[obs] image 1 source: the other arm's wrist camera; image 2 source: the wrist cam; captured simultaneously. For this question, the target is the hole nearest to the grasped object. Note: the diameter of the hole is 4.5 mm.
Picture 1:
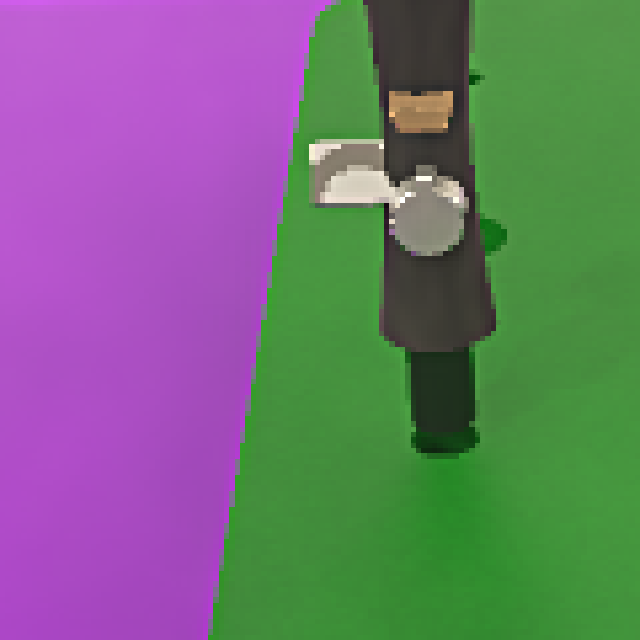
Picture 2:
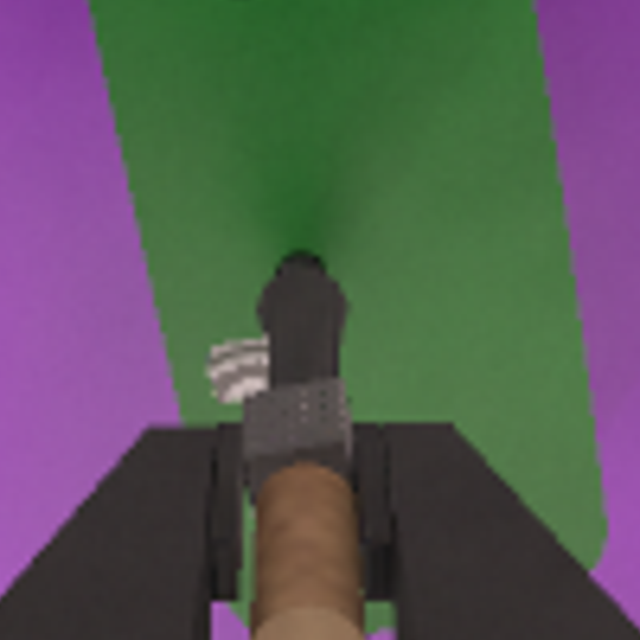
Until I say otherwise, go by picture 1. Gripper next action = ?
It's lined up and straight, so push it straight in.
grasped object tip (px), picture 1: (443, 418)
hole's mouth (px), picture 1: (445, 438)
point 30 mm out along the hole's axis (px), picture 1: (419, 12)
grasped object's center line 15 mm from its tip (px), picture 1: (431, 211)
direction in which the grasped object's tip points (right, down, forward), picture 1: [0.03, 0.90, 0.43]
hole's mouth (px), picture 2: (301, 275)
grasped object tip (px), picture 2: (301, 280)
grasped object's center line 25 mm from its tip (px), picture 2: (303, 399)
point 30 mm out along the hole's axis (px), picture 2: (304, 419)
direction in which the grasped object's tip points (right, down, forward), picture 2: [0.00, -0.30, 0.95]
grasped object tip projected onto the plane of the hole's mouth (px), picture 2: (301, 274)
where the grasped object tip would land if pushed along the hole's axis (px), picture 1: (444, 438)
